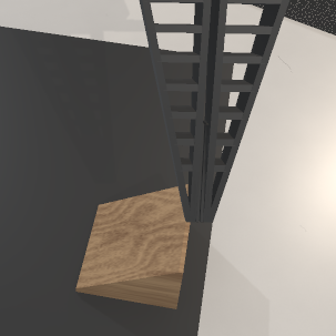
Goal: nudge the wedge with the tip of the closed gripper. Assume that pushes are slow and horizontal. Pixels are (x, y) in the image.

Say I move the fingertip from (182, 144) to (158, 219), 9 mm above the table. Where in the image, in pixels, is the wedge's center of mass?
(149, 245)

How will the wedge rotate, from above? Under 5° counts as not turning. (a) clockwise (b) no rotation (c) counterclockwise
b
